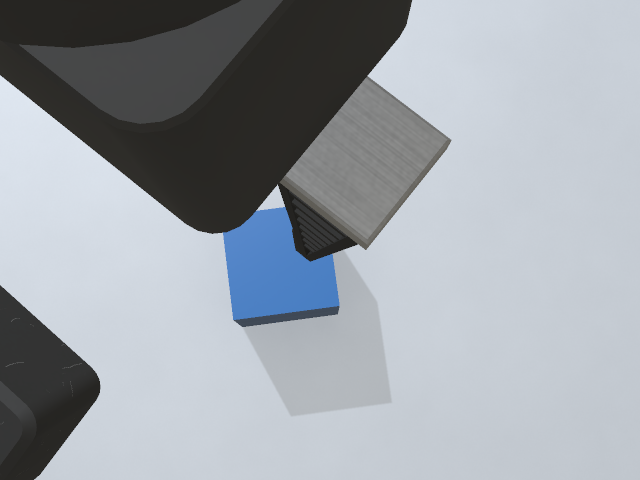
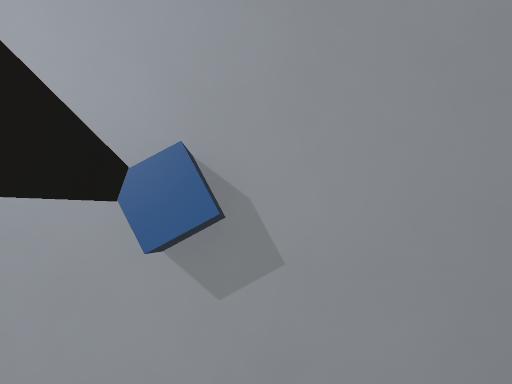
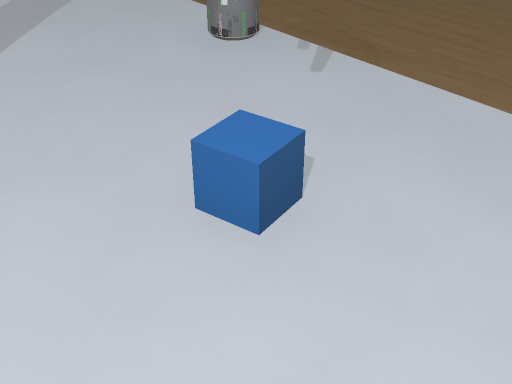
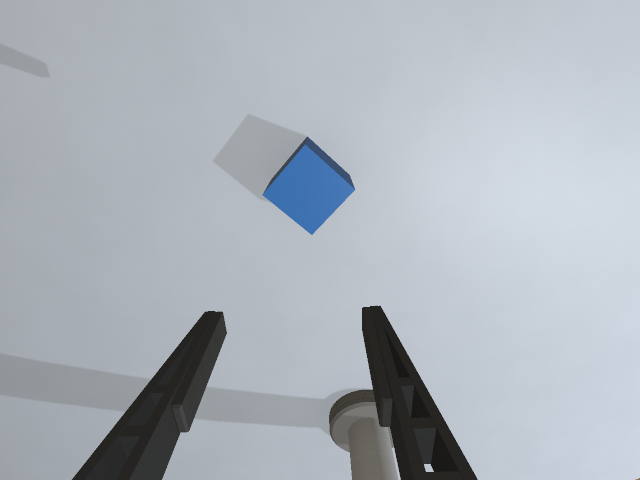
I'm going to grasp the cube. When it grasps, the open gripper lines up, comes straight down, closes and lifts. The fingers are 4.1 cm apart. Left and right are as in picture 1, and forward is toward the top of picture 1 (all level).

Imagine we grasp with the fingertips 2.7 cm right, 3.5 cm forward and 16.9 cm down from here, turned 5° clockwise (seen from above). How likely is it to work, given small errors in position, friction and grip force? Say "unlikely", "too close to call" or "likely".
unlikely
